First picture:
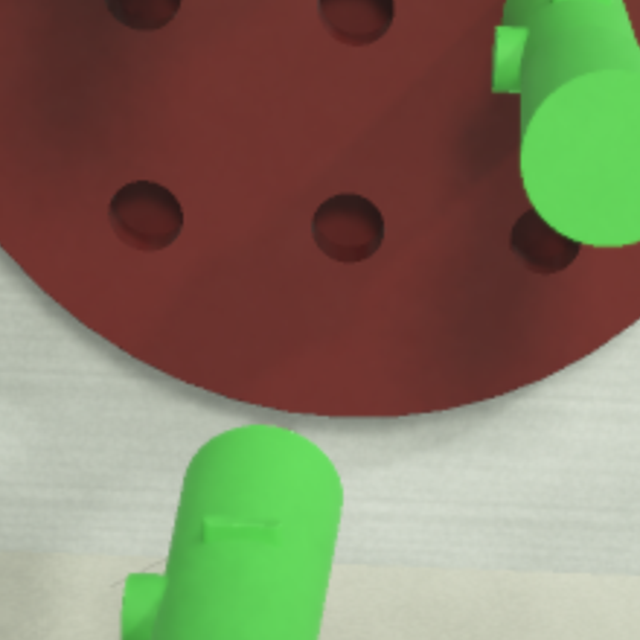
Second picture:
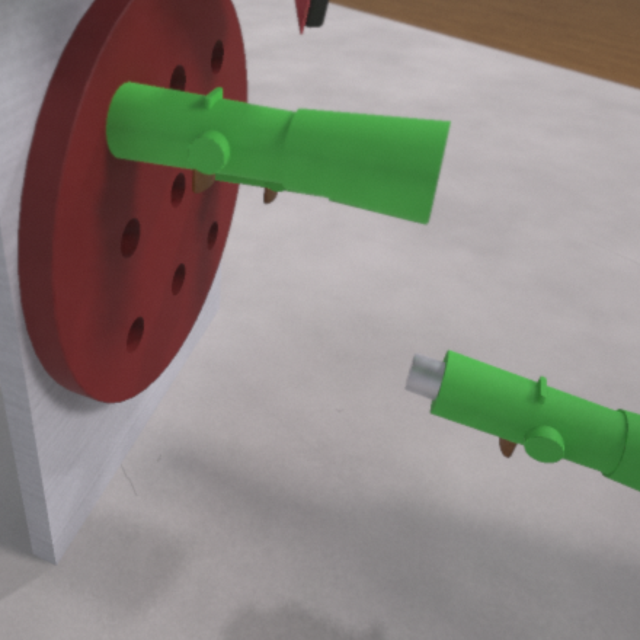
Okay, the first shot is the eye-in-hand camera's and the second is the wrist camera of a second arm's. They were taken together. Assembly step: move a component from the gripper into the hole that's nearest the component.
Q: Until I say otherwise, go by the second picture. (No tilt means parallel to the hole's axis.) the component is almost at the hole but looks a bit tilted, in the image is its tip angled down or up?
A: its tip is angled up.
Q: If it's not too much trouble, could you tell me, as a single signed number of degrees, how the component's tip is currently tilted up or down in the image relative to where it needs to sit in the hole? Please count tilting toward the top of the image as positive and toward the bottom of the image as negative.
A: +3.8°
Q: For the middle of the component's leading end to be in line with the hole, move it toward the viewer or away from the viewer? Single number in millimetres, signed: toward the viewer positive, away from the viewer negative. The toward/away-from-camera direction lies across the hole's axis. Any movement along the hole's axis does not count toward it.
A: -1.9
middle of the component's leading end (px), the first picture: (269, 462)
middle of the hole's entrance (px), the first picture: (348, 228)
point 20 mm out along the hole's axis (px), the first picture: (343, 287)
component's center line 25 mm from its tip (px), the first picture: (239, 616)
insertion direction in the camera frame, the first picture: [-0.08, -0.46, 0.88]
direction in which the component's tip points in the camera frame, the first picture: [-0.05, -0.51, 0.86]
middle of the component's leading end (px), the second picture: (409, 370)
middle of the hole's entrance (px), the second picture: (178, 279)
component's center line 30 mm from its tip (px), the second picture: (569, 427)
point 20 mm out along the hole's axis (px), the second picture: (254, 299)
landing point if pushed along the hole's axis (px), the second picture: (169, 302)
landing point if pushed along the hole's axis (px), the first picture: (301, 254)
